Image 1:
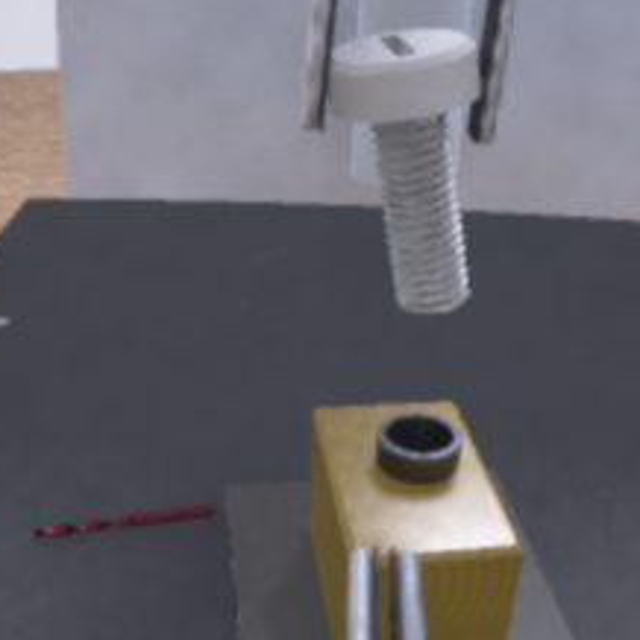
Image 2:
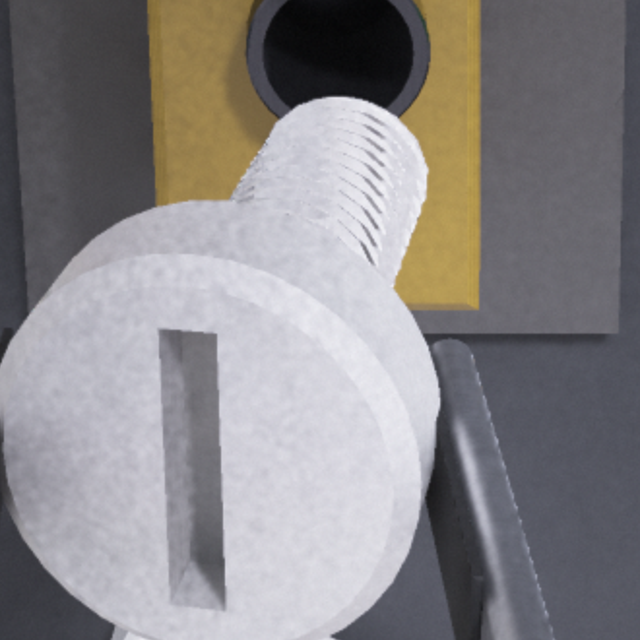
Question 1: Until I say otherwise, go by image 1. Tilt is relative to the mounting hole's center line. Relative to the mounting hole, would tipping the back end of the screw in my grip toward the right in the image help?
Yes
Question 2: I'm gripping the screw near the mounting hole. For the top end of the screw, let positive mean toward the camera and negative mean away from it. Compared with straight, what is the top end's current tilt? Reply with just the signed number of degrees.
2
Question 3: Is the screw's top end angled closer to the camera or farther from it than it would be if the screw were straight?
It's angled closer to the camera.
